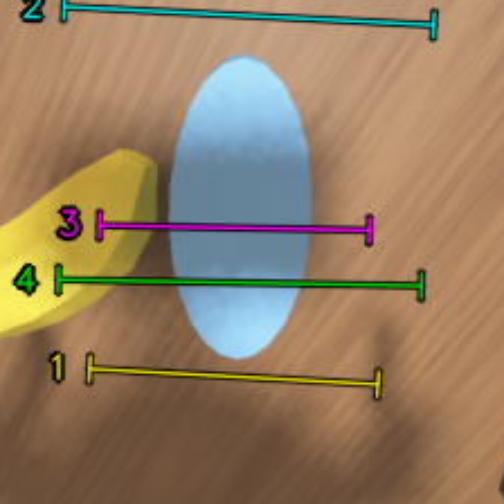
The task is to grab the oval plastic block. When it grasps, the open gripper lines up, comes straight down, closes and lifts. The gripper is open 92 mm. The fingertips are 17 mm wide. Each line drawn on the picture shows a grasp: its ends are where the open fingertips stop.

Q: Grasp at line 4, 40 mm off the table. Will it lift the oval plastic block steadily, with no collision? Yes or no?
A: No
